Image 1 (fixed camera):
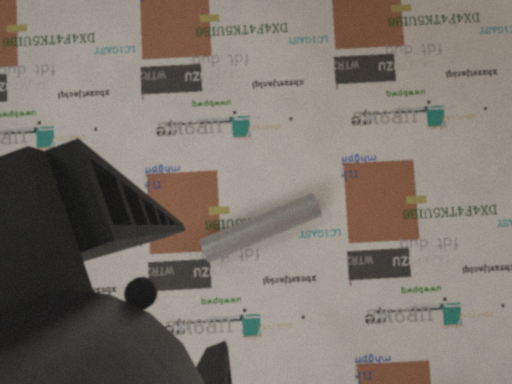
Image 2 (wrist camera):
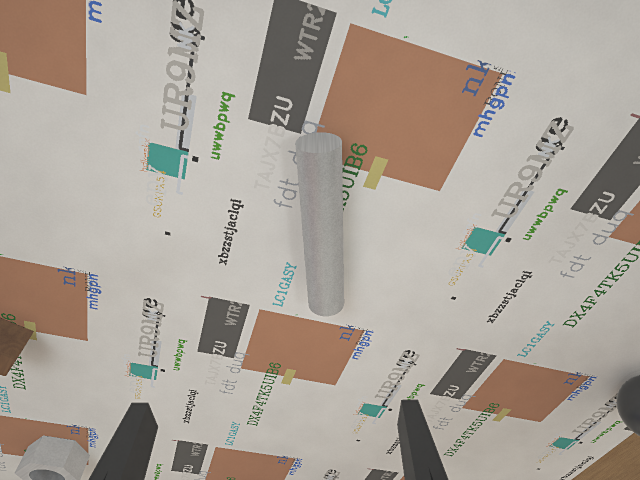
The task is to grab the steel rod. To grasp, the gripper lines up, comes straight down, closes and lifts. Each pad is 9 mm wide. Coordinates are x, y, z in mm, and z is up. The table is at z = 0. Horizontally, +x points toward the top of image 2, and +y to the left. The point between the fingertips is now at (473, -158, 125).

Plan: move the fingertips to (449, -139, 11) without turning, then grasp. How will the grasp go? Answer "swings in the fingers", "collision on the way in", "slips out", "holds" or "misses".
collision on the way in

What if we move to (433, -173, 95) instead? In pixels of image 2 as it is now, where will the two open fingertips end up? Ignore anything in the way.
(255, 399) and (420, 397)

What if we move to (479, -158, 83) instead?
(191, 265) and (379, 263)

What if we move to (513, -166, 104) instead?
(180, 204) and (445, 201)

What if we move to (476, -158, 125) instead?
(150, 407) and (400, 404)

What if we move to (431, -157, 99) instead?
(205, 411) and (371, 409)

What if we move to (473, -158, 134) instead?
(141, 455) and (405, 452)

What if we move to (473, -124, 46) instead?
(121, 211) and (271, 209)
